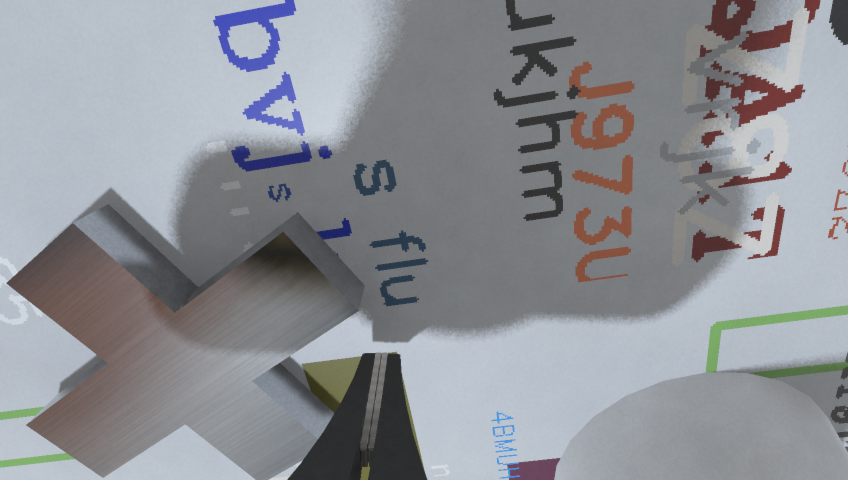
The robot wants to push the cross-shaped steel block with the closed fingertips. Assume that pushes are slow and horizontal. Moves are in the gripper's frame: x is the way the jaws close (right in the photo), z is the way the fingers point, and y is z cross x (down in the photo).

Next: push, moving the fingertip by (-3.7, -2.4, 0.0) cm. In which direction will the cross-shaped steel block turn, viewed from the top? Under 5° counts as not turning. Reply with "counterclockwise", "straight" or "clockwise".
counterclockwise

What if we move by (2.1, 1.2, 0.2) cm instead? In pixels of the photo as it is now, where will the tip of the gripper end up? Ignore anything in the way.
(461, 392)
